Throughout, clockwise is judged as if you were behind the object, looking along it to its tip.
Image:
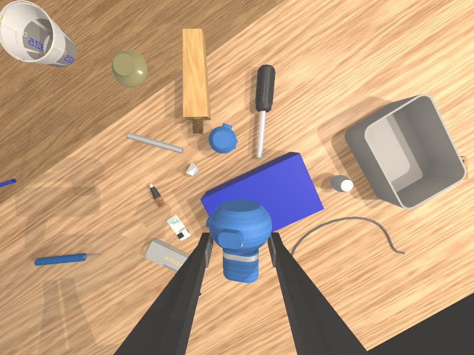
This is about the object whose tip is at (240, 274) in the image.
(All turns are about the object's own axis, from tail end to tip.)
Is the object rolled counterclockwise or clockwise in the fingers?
clockwise
